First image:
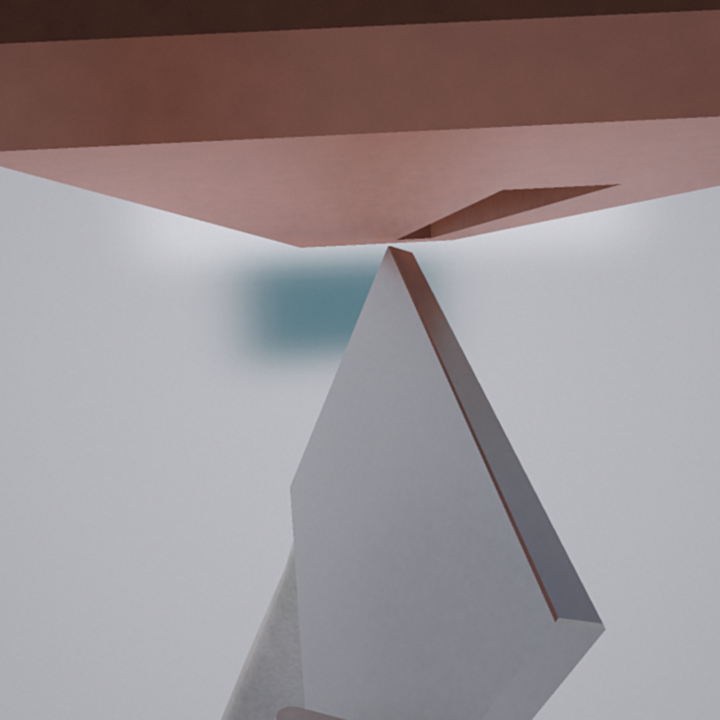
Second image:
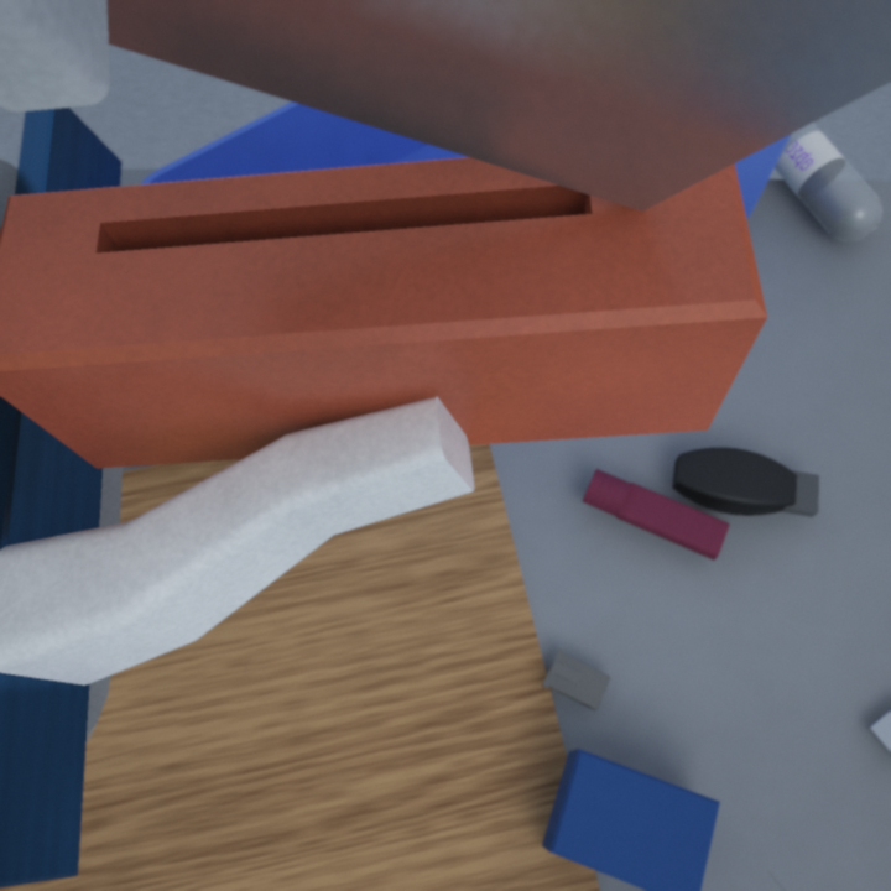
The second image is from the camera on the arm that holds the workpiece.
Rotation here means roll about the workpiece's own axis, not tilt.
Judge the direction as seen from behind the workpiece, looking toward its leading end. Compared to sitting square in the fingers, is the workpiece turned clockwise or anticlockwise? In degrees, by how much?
15° clockwise
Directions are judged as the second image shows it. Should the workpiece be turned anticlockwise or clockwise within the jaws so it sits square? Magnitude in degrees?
15° anticlockwise
